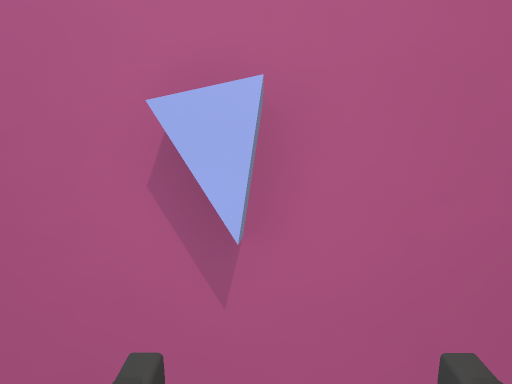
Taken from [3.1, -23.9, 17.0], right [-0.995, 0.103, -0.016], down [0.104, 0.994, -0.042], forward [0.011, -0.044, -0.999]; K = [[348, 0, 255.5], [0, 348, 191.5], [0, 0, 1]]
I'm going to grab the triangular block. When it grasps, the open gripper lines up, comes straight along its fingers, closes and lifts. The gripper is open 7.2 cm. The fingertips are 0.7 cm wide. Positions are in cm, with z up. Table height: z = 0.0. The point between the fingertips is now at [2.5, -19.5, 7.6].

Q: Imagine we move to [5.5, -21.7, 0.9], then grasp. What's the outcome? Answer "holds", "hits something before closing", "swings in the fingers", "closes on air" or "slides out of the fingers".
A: closes on air
